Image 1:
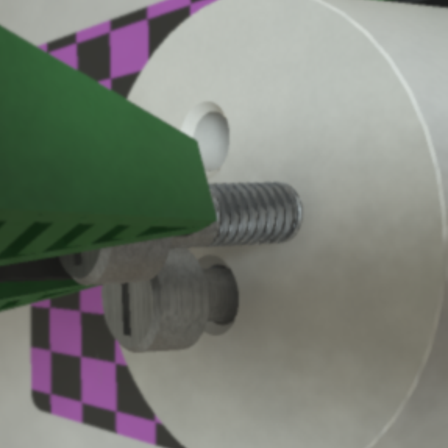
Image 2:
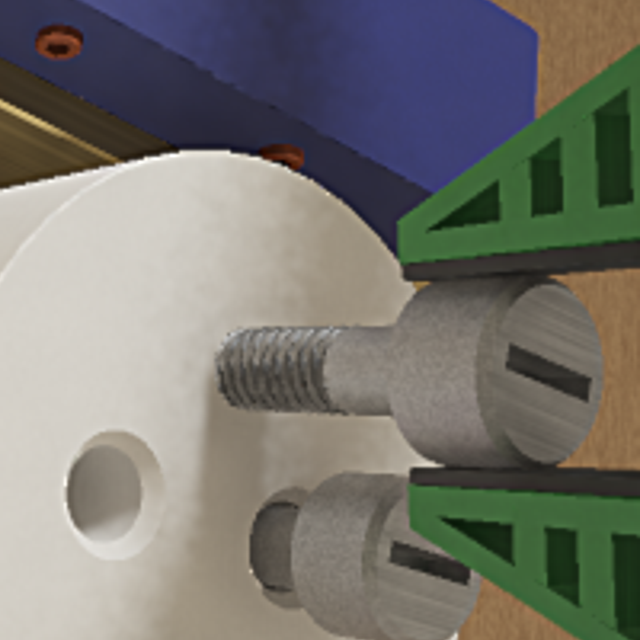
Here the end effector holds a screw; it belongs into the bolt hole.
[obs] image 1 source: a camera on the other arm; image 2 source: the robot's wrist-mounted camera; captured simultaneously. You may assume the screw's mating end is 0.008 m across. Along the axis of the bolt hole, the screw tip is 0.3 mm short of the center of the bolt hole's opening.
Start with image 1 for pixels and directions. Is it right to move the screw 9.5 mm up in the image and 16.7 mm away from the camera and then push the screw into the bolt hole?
Yes. It's already straight, so go ahead.
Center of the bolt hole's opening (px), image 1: (203, 141)
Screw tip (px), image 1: (281, 212)
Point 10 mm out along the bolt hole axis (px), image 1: (144, 139)
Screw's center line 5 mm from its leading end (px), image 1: (247, 213)
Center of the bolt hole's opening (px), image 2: (115, 495)
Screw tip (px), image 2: (241, 368)
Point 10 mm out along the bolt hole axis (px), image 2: (202, 502)
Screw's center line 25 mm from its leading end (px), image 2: (504, 372)
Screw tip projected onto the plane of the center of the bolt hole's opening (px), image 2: (239, 369)
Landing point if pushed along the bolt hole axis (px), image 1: (283, 212)
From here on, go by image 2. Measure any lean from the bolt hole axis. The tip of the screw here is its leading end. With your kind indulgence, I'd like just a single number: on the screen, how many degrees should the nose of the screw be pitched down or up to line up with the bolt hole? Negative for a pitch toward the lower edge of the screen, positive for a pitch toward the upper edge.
-2°
